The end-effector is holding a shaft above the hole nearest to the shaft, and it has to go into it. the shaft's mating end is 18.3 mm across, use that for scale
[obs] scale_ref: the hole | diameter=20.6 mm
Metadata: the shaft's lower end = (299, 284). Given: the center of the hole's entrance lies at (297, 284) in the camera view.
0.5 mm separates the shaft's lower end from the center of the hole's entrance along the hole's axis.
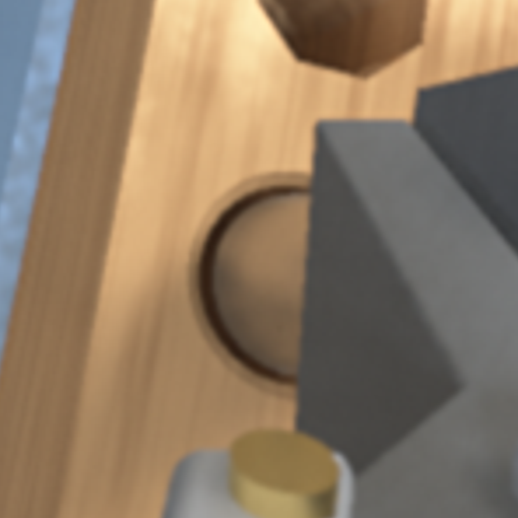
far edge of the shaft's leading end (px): (384, 278)
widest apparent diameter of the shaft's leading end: 185 px
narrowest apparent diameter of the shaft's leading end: 166 px

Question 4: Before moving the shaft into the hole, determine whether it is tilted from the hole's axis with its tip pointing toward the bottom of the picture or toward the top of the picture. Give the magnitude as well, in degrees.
up, 2°
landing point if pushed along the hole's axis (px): (298, 284)
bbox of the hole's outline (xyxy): [200, 184, 395, 386]
